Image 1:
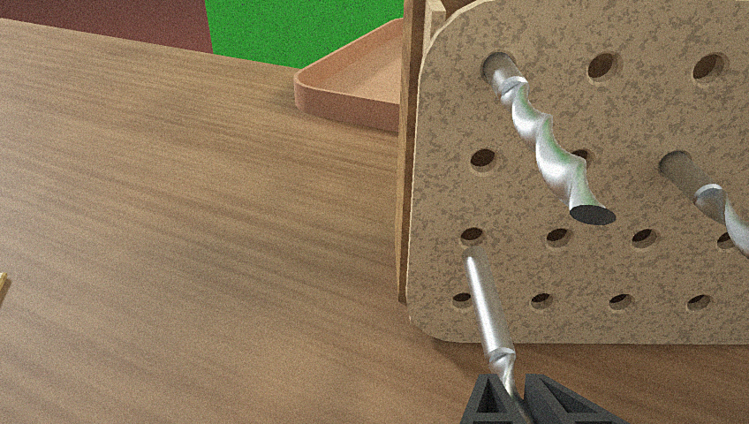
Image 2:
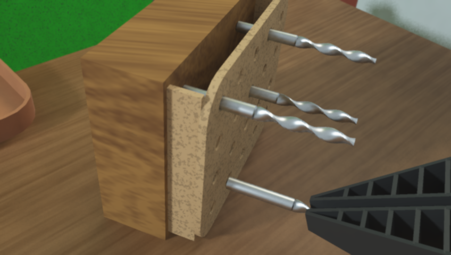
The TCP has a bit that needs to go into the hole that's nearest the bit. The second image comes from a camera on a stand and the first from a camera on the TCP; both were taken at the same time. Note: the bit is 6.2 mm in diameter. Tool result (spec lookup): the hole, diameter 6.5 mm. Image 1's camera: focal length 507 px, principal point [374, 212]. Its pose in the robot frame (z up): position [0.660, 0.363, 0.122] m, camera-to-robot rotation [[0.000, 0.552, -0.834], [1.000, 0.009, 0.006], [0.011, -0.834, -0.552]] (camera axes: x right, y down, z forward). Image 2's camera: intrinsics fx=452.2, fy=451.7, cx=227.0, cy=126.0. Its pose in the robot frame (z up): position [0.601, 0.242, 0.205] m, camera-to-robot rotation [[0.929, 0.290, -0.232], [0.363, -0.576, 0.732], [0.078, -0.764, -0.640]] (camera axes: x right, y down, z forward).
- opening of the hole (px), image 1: [473, 239]
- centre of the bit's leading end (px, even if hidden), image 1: [473, 254]
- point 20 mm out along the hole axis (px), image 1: [486, 290]
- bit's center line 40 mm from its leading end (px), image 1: [507, 383]
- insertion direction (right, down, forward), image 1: [0.00, -0.55, 0.83]
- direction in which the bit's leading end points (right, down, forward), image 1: [0.00, -0.55, 0.83]
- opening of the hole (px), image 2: [215, 177]
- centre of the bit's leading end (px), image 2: [227, 182]
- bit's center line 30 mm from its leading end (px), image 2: [285, 202]
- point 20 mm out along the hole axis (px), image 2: [253, 189]
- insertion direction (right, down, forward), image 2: [-0.93, -0.29, 0.23]
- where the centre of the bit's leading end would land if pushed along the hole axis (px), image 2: [215, 178]
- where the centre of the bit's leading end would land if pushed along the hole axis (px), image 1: [469, 239]
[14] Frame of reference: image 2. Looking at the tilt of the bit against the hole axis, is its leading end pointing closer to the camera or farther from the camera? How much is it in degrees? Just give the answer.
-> 0°
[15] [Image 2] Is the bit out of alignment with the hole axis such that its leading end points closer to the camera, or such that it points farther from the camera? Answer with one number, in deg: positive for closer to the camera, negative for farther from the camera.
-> 0
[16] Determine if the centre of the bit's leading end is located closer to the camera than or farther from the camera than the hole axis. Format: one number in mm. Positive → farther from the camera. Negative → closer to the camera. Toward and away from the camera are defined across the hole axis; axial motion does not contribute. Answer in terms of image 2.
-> -0.6
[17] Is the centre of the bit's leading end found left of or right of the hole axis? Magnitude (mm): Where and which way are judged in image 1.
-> left, 0.8 mm
